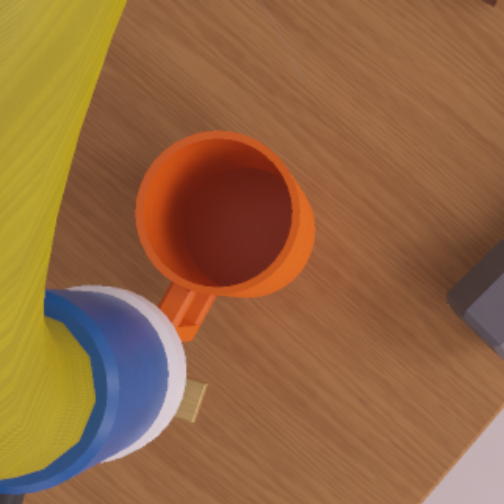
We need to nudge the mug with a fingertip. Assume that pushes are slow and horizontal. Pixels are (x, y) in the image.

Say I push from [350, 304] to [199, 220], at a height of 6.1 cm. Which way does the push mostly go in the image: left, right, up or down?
left

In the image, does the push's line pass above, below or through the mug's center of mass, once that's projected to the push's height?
Through it

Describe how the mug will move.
It slides along with almost no turn.
